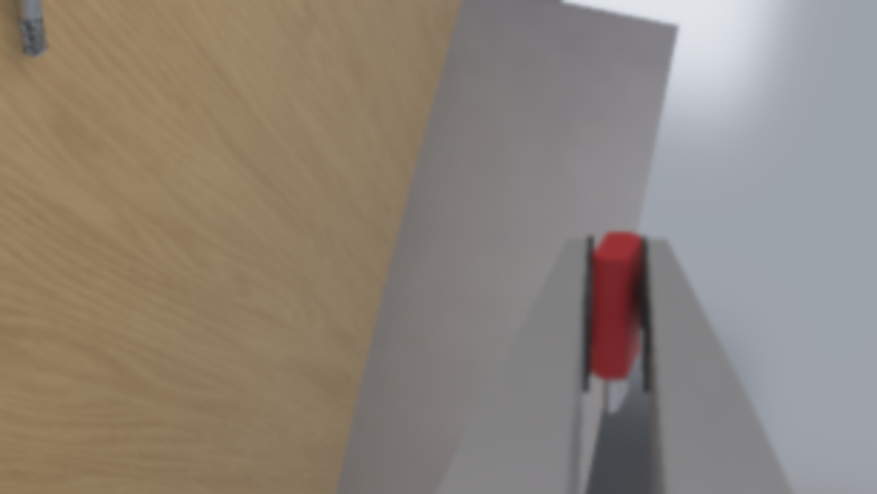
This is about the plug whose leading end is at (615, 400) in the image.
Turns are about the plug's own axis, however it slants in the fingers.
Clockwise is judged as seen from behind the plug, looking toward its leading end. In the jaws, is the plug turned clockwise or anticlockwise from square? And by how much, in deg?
13.6 degrees clockwise

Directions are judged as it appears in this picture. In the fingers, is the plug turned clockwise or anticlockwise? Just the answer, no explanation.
Clockwise

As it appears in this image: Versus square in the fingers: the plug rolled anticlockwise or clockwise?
Clockwise
